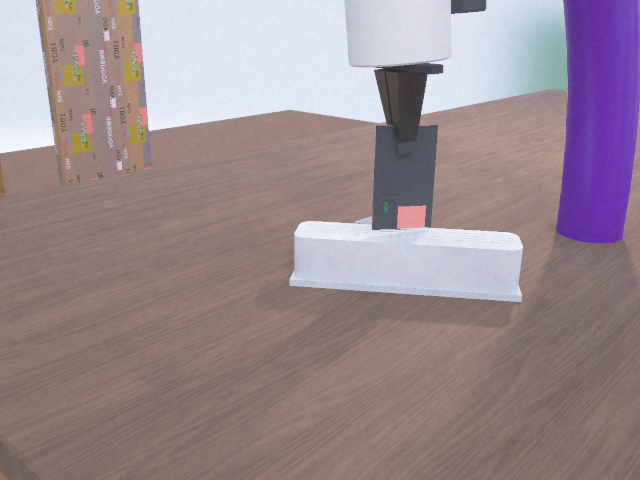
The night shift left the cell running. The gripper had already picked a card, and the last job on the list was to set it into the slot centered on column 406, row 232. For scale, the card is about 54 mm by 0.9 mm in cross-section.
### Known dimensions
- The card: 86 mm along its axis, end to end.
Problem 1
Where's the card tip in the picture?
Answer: x=401, y=228

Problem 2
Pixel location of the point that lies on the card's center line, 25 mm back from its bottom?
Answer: x=403, y=199

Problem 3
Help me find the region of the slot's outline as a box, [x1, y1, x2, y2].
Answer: [375, 230, 438, 234]

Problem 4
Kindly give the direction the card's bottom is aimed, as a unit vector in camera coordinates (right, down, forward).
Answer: [-0.02, 0.96, 0.26]

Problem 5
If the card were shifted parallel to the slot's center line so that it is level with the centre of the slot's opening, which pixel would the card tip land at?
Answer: x=401, y=231

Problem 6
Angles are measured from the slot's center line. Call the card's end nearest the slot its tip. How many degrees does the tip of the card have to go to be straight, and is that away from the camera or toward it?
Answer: 5.4°, away from the camera

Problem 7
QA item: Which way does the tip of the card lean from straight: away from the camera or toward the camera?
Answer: The tip leans 5.4° toward the camera.

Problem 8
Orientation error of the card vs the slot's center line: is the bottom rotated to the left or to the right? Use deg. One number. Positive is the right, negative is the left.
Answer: 0.1

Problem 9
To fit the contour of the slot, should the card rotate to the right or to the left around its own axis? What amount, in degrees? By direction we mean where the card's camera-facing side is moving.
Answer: 25.1° left

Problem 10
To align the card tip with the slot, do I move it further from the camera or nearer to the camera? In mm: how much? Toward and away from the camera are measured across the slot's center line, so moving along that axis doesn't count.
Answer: Unclear from this view: probably between 10.0 mm nearer and 2.0 mm further. A closer look or another angle would help.
